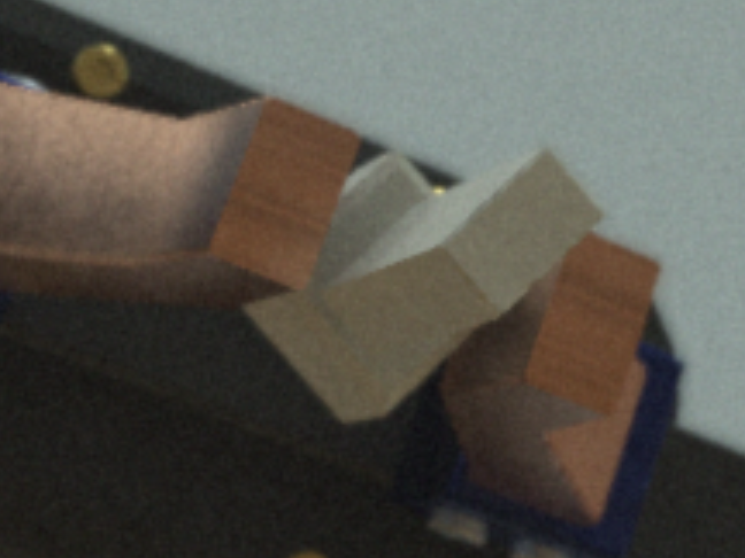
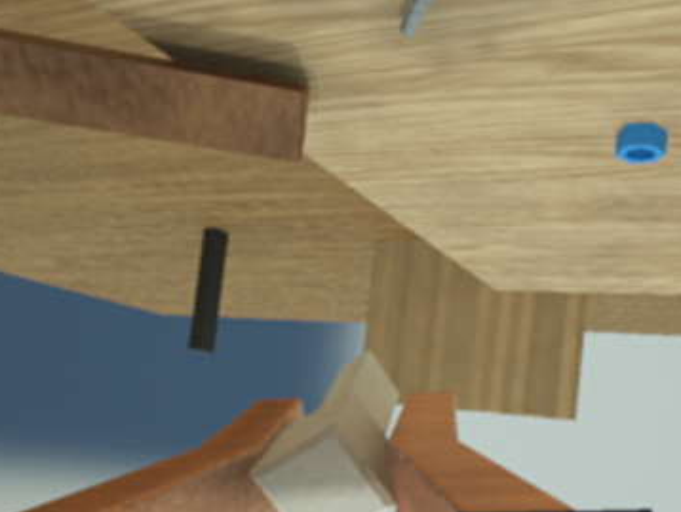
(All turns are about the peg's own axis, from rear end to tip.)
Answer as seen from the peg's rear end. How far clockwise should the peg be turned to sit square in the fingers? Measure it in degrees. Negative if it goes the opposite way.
+27

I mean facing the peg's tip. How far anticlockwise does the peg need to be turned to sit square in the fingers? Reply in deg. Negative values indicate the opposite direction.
+27

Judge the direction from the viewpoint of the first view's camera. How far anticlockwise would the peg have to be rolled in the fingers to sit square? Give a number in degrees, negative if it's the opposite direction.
+27

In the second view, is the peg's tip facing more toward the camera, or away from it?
away

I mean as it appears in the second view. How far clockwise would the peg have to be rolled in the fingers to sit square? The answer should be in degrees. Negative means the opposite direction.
+27
